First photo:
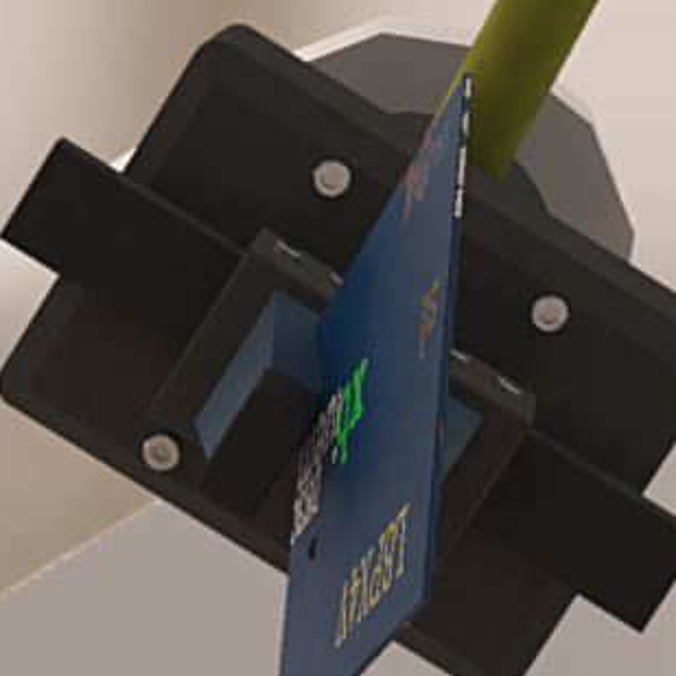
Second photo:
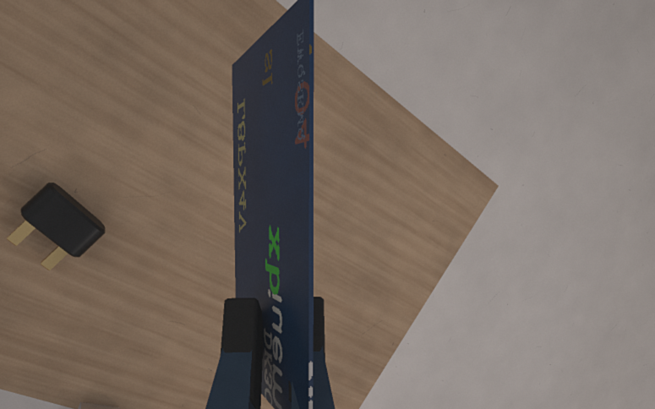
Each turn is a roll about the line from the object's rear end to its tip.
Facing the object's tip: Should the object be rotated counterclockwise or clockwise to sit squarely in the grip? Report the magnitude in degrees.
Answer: Clockwise, 25°
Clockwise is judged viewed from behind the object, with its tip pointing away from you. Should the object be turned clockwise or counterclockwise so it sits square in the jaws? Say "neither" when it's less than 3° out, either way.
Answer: Counterclockwise
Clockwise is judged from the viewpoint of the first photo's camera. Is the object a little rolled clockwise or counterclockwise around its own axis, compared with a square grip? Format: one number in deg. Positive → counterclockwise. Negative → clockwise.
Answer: +25
